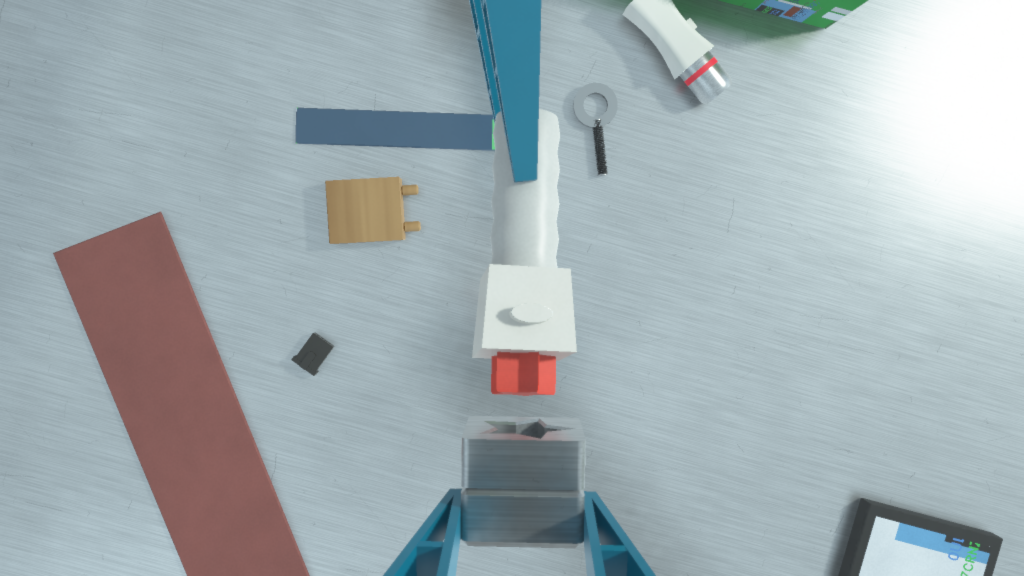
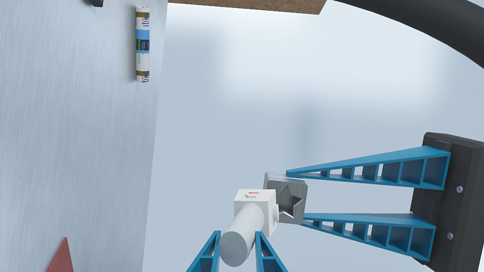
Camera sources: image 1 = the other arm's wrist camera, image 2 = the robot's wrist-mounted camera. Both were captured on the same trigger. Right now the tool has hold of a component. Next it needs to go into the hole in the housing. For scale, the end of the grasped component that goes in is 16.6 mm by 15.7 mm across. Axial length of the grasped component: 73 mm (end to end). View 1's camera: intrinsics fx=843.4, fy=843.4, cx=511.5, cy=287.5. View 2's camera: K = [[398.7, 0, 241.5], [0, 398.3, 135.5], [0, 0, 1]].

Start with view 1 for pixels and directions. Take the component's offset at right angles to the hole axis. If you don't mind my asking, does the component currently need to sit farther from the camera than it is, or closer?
closer
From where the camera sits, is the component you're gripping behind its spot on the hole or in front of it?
Behind
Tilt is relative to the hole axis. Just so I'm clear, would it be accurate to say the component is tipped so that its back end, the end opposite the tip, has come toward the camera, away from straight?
No
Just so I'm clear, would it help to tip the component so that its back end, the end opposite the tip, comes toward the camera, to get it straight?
Yes
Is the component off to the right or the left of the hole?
It's off to the left.
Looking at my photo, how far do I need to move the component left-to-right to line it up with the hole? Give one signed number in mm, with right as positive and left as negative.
+1 mm
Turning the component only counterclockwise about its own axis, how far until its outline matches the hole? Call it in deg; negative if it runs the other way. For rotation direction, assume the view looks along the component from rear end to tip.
-10
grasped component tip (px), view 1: (521, 393)
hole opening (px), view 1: (523, 427)
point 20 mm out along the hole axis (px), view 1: (525, 341)
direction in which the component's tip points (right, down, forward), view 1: [-0.02, 0.98, -0.19]
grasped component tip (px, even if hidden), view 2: (260, 203)
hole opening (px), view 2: (285, 202)
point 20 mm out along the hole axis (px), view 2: (289, 213)
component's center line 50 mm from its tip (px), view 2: (243, 231)
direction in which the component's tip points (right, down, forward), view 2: [0.22, -0.11, 0.97]
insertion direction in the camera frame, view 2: [-0.01, -0.15, 0.99]
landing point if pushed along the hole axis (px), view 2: (260, 201)
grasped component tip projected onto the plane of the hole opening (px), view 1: (521, 414)
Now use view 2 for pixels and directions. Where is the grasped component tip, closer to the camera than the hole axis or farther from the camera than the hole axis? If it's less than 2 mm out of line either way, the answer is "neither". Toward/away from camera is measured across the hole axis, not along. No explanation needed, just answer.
closer
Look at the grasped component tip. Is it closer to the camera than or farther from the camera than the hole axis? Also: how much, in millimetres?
closer, 6 mm
